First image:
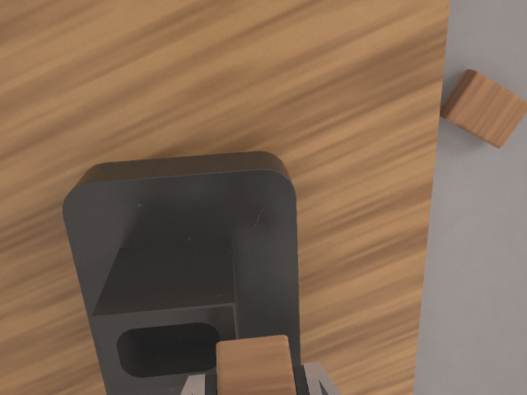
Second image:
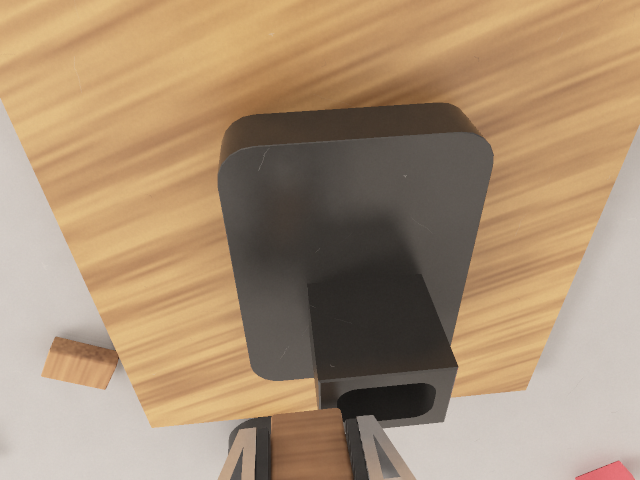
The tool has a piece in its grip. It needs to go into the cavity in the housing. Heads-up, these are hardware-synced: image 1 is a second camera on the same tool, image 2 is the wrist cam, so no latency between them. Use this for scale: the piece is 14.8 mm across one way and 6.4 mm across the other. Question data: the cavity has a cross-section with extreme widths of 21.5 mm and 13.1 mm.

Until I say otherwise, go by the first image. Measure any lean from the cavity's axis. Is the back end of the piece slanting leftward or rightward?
It slants rightward.
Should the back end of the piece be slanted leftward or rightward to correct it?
It should be slanted leftward.
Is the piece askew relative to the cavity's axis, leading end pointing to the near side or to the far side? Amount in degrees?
near side, 17.8 degrees
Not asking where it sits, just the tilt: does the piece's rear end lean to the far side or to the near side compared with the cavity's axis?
far side
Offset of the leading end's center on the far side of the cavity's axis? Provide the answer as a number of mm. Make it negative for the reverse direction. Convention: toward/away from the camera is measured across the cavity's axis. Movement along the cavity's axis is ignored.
-2.9
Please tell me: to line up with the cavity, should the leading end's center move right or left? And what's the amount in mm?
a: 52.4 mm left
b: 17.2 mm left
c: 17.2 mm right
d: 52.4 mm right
b
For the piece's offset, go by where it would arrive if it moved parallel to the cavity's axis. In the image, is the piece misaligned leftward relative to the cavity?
No
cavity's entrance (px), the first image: (170, 350)
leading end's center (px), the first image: (252, 345)
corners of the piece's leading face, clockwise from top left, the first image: (215, 340), (287, 333), (287, 350), (218, 357)
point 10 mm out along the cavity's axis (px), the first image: (164, 386)
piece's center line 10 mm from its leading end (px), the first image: (256, 391)
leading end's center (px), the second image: (306, 422)
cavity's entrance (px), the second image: (386, 404)
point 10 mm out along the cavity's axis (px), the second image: (396, 447)
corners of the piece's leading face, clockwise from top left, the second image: (270, 413), (340, 406), (341, 430), (273, 437)
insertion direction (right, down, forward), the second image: [-0.09, -0.62, 0.78]
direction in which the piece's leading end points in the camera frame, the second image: [-0.08, -0.35, 0.93]
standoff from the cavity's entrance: 1.9 mm
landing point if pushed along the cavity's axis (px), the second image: (305, 414)
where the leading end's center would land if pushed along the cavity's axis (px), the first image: (251, 339)
